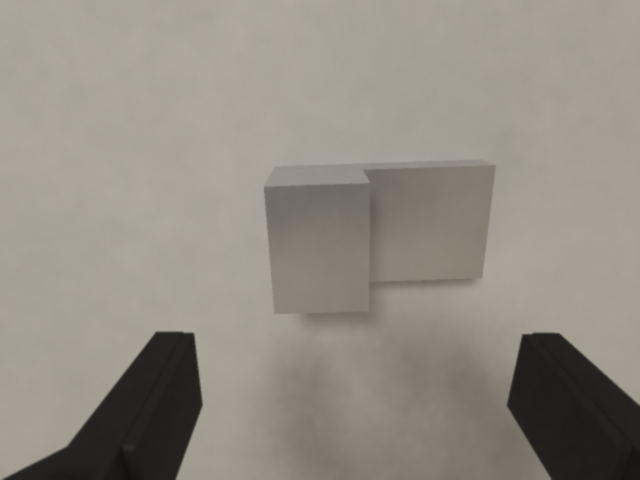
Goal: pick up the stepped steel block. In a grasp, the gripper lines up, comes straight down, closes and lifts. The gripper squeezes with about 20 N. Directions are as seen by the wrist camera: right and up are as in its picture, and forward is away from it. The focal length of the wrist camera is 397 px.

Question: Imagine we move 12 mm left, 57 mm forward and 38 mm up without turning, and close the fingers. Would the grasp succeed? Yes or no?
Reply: Yes

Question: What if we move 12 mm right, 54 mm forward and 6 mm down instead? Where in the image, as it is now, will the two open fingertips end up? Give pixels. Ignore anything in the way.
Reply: (276, 338) and (476, 338)
